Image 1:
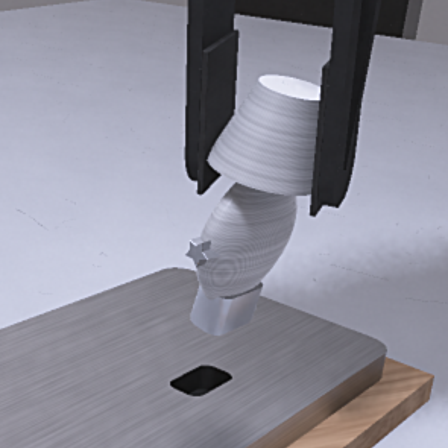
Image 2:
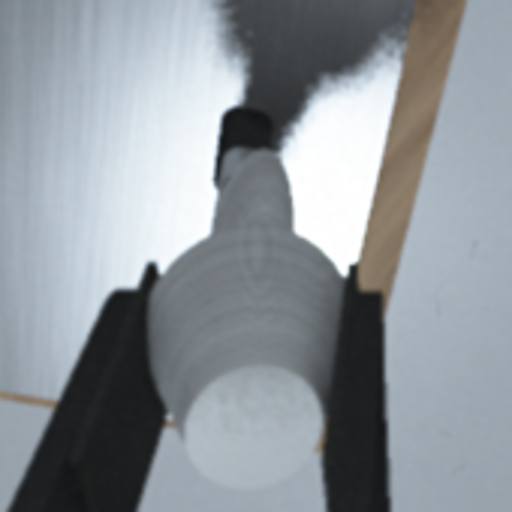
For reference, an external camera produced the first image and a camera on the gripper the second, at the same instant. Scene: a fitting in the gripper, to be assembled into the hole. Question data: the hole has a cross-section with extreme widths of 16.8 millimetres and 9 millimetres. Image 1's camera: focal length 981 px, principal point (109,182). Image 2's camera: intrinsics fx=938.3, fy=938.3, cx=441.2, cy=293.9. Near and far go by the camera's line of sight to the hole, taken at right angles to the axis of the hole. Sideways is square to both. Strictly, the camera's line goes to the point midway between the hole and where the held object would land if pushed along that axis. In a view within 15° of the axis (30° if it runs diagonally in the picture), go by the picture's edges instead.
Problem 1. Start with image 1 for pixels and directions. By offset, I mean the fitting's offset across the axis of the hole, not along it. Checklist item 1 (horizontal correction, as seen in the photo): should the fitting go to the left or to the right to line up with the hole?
Left

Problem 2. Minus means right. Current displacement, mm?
-2 mm

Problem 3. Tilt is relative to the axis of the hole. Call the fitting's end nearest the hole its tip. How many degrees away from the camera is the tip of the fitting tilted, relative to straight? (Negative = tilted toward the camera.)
5°

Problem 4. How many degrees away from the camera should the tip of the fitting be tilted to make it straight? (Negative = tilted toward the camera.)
-5°

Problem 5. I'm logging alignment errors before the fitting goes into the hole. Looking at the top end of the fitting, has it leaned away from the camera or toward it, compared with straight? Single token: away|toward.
toward

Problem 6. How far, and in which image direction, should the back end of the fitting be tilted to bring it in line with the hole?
8° to the left

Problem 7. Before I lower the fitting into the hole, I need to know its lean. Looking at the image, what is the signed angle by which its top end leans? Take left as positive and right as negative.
-8°

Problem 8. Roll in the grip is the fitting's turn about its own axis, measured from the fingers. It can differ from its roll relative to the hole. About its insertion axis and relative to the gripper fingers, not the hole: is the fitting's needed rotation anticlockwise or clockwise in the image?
anticlockwise

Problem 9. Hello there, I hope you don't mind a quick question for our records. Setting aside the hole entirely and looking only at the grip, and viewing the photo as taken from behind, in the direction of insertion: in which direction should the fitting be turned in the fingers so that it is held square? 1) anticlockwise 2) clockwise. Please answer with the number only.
1

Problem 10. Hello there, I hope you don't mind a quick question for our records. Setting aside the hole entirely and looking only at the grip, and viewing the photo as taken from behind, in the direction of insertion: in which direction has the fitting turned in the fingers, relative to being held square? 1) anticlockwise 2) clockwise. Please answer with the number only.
2

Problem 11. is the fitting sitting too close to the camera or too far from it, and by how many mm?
too close to the camera, 1 mm

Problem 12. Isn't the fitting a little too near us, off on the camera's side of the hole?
Yes
